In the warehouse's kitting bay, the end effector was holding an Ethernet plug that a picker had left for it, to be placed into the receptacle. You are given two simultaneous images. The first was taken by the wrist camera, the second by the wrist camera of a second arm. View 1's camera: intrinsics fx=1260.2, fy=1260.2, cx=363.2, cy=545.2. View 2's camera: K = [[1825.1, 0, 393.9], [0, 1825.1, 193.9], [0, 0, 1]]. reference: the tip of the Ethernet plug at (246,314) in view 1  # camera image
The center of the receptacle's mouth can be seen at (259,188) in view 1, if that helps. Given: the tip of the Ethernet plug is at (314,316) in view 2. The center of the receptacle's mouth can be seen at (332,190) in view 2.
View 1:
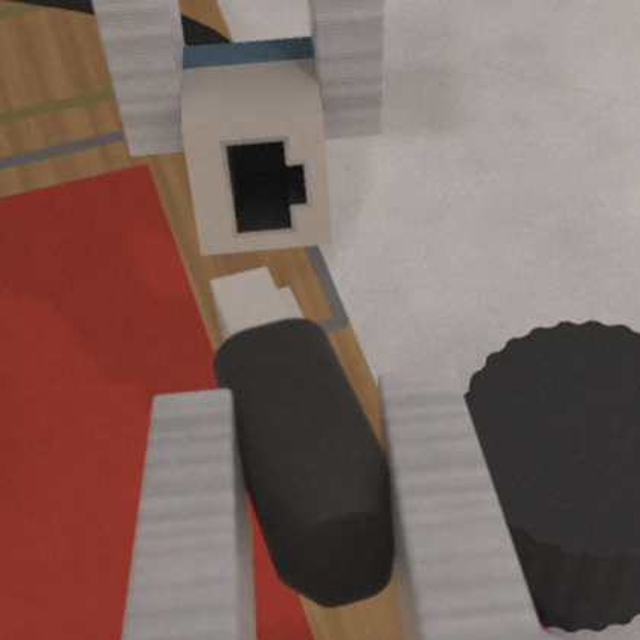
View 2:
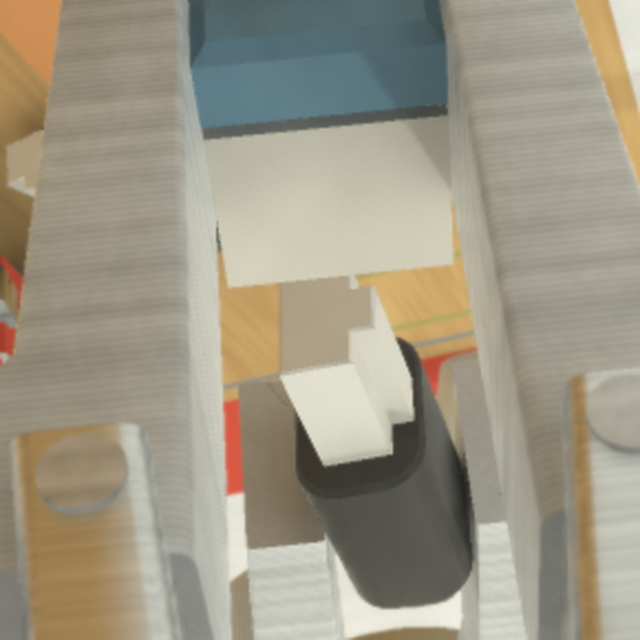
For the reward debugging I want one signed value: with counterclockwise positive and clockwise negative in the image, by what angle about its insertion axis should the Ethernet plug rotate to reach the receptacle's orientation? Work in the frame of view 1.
-3.1°
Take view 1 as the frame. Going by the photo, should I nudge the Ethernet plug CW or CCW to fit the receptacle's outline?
Nudge it 3.1° CW.
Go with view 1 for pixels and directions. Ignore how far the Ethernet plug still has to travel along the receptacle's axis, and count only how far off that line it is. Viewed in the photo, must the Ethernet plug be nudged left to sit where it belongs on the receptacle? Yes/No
No
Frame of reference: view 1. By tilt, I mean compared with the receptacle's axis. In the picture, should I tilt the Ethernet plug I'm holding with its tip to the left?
No
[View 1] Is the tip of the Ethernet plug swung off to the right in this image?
No.
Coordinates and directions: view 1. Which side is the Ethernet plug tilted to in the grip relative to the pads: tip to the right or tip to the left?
Left
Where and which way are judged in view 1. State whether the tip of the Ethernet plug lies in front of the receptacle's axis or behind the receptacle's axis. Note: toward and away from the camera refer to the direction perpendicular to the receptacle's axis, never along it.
Behind
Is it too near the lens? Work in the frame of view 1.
No
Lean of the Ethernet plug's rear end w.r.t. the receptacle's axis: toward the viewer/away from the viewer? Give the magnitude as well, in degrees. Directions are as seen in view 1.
Toward, 1.1°
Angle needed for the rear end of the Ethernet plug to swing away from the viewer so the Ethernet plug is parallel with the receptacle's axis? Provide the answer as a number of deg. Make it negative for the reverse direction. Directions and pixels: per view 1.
1.1
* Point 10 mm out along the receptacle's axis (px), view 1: (262,229)
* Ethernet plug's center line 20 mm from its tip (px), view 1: (288,416)
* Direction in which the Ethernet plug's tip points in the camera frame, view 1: [-0.29, -0.66, 0.69]
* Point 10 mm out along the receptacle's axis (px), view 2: (340,272)
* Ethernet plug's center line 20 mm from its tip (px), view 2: (370,439)
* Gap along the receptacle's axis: 21 mm
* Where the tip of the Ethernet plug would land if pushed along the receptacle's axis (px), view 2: (294,154)
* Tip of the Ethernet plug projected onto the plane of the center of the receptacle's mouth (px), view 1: (241,221)
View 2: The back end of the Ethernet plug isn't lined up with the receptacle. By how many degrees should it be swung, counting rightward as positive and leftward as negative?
-11.4°
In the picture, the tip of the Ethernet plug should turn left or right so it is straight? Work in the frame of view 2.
right
